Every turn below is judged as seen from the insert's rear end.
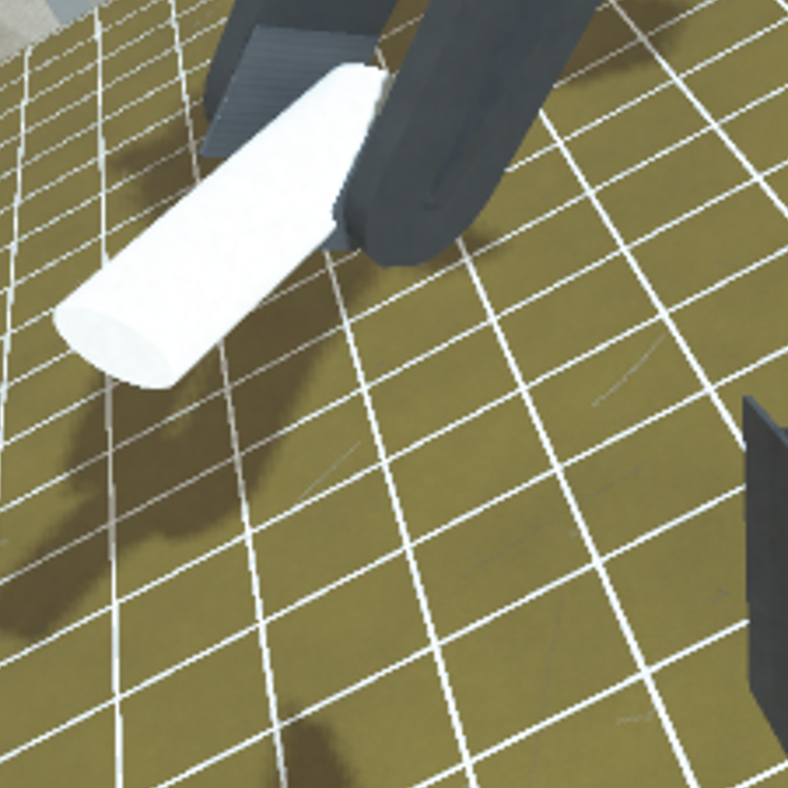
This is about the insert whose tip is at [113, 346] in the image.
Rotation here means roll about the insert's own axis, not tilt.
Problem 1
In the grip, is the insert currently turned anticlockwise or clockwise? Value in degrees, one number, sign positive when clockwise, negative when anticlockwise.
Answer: 4
